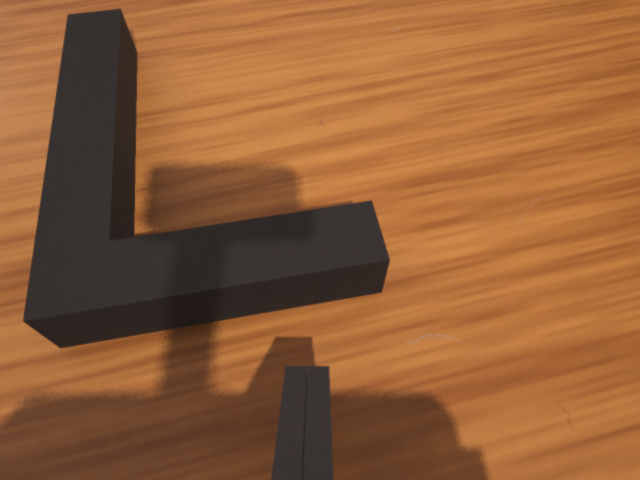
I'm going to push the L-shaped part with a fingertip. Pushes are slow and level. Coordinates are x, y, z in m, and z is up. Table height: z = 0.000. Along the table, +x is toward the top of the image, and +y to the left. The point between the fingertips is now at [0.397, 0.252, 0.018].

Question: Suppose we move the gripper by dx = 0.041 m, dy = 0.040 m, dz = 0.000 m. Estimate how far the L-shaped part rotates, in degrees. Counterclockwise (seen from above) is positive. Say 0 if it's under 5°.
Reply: 0

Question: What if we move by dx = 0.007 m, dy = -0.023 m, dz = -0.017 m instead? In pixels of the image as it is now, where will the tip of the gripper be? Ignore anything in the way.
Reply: [385, 384]

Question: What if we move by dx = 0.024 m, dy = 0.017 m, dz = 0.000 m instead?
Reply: [251, 307]

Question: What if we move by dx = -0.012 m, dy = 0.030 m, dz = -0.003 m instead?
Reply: [191, 444]
